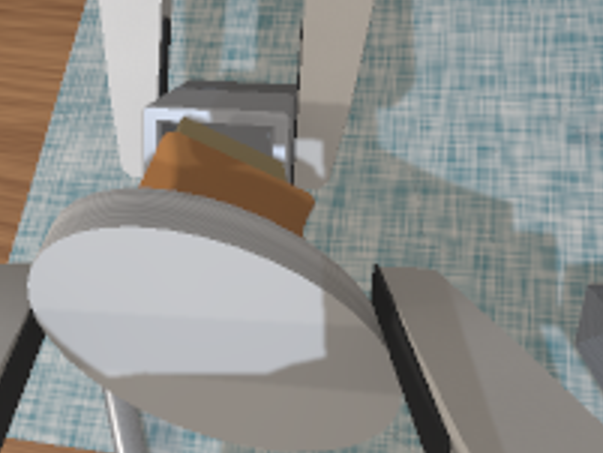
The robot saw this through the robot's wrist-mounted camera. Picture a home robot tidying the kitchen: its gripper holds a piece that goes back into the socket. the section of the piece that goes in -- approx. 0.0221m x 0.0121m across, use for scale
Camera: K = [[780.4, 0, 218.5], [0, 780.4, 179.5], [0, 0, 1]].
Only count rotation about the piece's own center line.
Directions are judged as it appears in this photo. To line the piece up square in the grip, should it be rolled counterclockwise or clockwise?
Counterclockwise

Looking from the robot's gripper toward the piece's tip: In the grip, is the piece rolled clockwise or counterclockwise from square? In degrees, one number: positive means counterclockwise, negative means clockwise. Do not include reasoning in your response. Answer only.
-25
